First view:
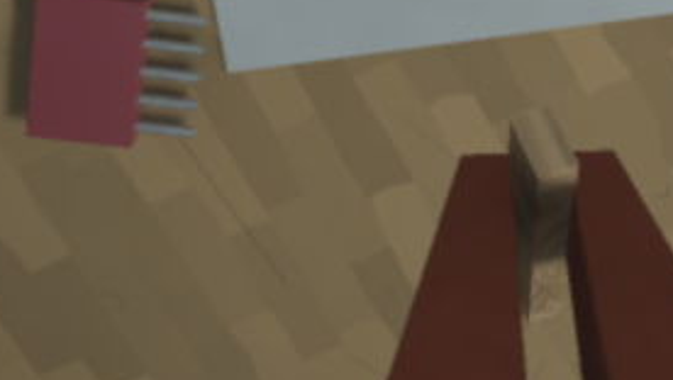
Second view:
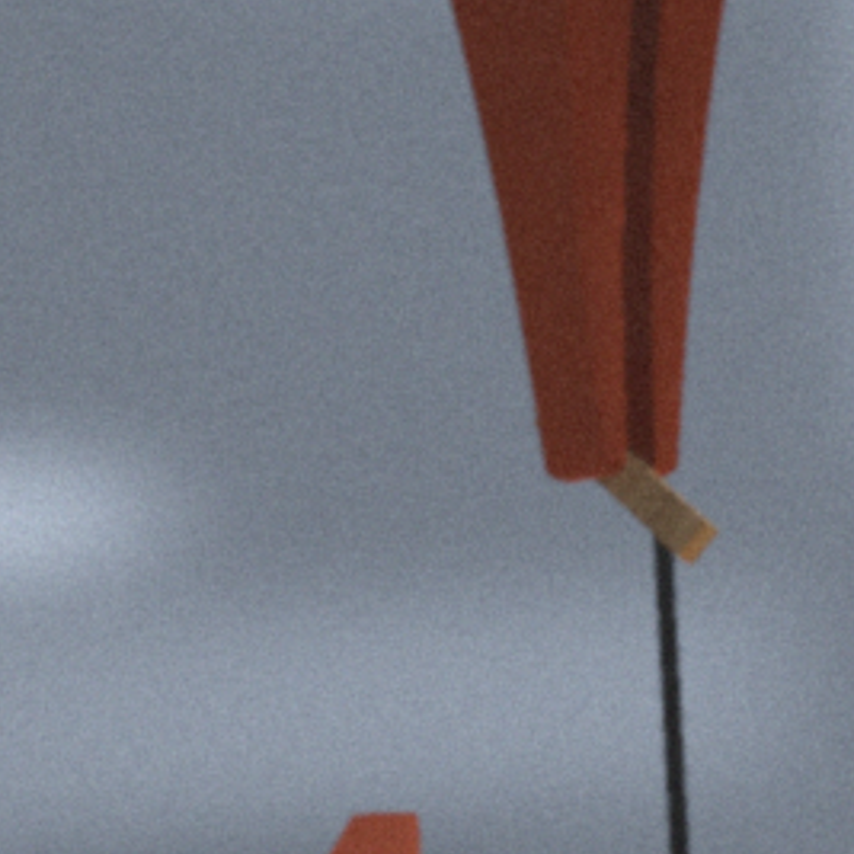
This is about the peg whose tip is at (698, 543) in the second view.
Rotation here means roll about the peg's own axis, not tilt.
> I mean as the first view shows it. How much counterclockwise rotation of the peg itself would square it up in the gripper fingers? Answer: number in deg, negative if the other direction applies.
-22
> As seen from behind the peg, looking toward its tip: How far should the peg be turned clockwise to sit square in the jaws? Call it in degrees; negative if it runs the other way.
+22
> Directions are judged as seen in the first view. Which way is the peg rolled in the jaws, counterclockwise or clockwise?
counterclockwise
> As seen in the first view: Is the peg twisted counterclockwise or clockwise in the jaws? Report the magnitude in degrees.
counterclockwise, 22°
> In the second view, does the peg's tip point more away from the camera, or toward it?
toward
